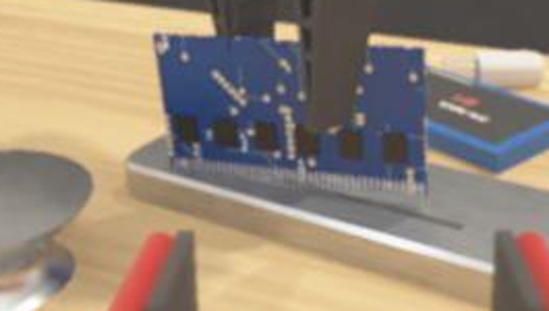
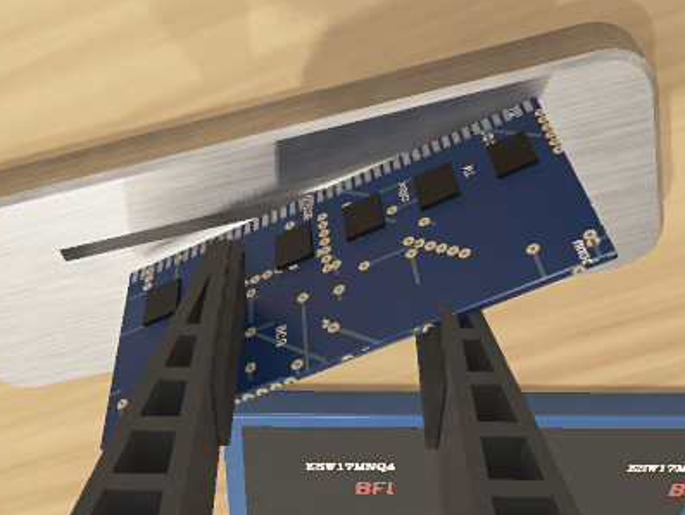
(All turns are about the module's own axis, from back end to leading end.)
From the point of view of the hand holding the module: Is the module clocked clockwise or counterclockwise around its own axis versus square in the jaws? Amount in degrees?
Counterclockwise, 26°
